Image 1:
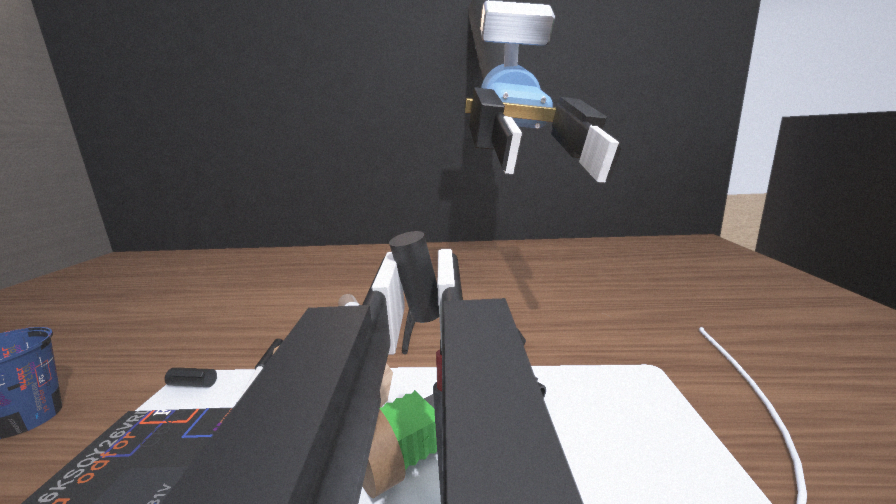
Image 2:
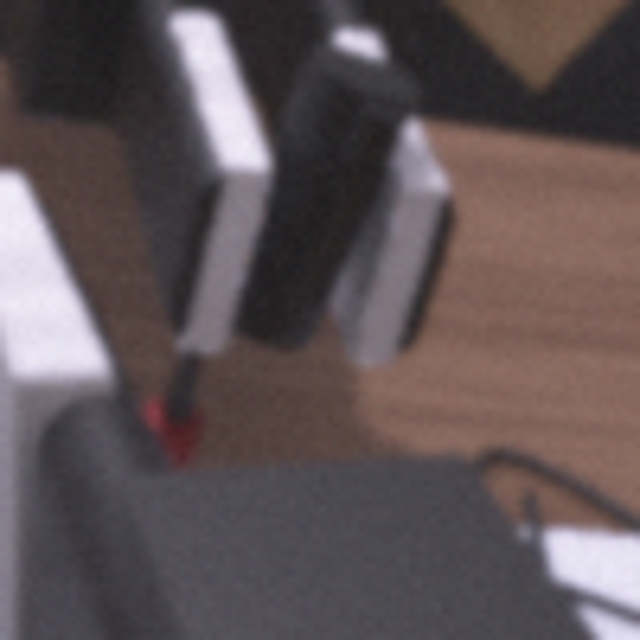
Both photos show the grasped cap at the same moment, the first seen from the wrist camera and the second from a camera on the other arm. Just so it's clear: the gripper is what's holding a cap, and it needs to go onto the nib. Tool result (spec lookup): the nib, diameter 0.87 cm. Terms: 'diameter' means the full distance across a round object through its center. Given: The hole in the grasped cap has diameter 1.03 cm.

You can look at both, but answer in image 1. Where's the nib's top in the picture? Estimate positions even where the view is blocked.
(443, 330)

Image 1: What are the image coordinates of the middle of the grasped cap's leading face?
(427, 313)

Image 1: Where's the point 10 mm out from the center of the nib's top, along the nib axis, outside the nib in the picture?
(442, 308)

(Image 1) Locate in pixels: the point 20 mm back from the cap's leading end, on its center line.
(416, 272)

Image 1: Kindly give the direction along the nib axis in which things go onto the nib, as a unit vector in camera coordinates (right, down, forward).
[0.05, 0.95, 0.30]

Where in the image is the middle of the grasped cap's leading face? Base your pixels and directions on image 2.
(259, 322)

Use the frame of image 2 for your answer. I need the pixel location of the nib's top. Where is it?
(194, 347)

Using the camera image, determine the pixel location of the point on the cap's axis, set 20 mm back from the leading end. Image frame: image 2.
(320, 182)

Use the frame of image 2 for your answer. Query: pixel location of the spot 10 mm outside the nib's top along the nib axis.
(212, 282)

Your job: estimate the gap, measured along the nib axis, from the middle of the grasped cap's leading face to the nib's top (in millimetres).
6.7

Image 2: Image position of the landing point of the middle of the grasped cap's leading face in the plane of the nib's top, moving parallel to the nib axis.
(246, 365)

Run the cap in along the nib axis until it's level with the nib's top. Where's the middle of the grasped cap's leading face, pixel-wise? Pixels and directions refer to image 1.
(428, 327)

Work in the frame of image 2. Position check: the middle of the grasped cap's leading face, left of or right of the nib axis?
Right

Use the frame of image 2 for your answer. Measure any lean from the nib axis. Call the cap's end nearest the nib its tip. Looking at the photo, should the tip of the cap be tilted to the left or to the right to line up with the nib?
To the right.

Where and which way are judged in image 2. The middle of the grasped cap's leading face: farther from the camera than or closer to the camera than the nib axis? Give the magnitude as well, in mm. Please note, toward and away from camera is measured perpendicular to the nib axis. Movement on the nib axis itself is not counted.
0.8 mm closer

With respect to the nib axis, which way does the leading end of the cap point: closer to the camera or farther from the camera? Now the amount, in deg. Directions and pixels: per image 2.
9° closer

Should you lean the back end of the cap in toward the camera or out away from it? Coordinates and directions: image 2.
toward
